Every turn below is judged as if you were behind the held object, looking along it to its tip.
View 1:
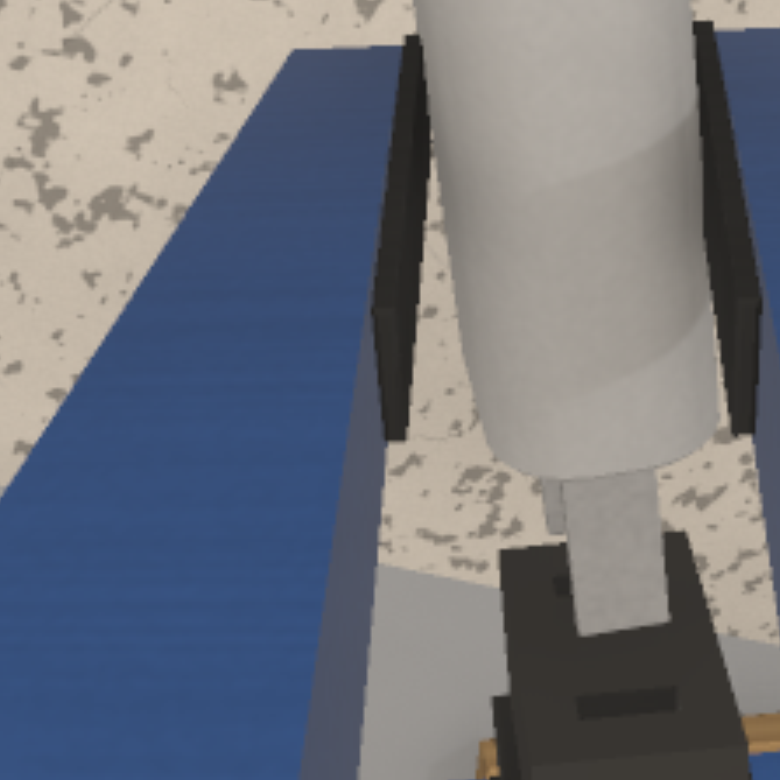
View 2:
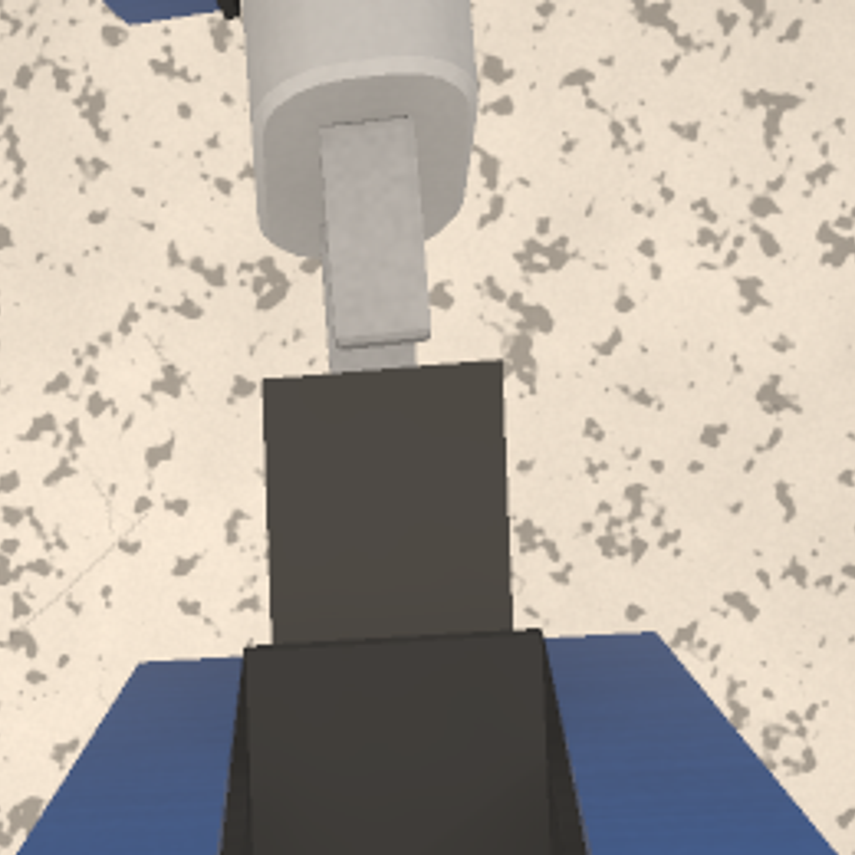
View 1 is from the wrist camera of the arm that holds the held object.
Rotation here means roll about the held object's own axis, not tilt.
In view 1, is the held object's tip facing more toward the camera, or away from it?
away
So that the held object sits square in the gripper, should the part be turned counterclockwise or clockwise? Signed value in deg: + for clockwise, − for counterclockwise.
9
